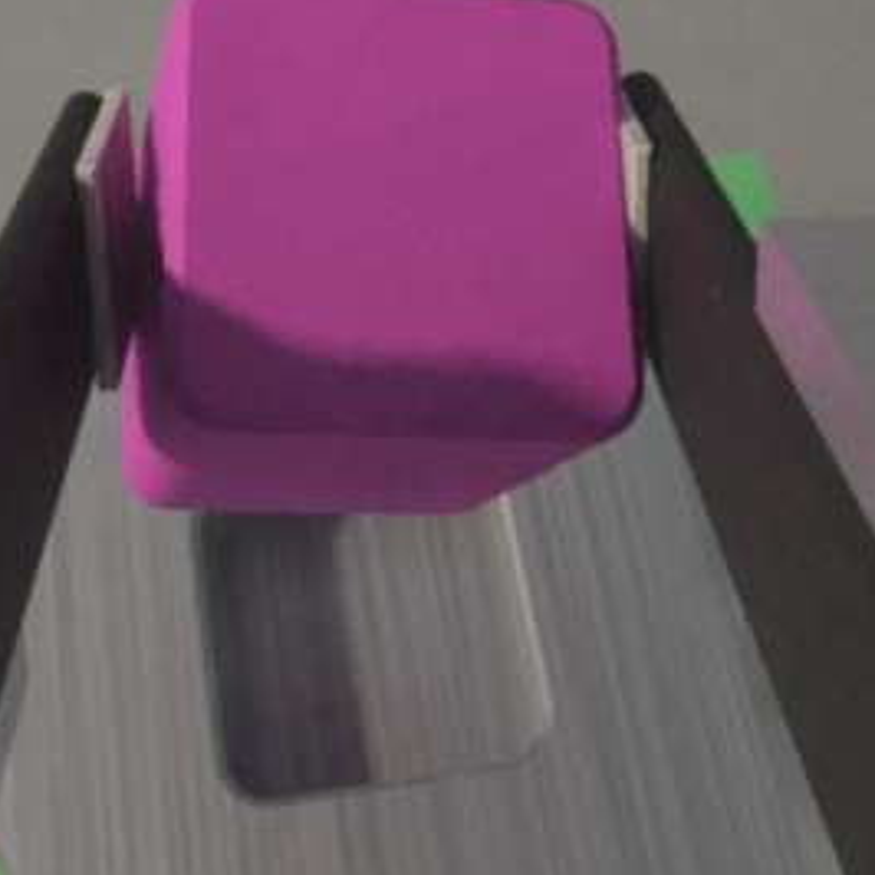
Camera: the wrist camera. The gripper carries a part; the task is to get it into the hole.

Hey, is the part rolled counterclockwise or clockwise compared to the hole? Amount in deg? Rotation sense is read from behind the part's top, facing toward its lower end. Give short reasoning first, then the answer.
Across its lower end, its midline runs from x=139, y=321 to x=473, y=334
Matched to the hole, that would run from x=139, y=343 to x=471, y=313
So it's rolled about 7° clockwise
So: clockwise, 7 deg
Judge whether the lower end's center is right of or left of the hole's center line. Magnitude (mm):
left, 0.6 mm
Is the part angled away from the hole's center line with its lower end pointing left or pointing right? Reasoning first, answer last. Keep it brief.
Lower end at x=309, y=328
30 mm back along its center line: x=379, y=232
If it were straight, that would be at x=280, y=166
The difference has a component of 85.5 px right
At about 13.18 px/mm, that's 85.5 / 13.18 = 6.5 mm
Its top leans asin(6.5 / 30) = 13° that way, so its lower end points left
So: left
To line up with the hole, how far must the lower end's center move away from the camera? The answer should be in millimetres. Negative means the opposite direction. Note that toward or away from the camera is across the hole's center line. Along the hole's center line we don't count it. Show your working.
Lower end at x=309, y=328, hole at x=364, y=614
Gap along the axis ≈ 48.6 mm
Pushed straight in, it lands at x=339, y=499
Its miss has a component of 118.5 px away from the camera
Scale that way ≈ 8.6 px/mm
Offset = 118.5 / 8.6 = 13.8 mm
So: -13.8
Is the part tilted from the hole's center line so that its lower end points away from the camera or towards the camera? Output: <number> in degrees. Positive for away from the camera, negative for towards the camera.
13
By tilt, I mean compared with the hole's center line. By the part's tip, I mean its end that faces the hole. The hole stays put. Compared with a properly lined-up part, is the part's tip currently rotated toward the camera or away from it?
The tip is rotated 13° away from the camera.
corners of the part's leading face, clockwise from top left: x=144, y=159, x=466, y=176, x=480, y=504, x=133, y=496
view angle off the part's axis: 17 deg
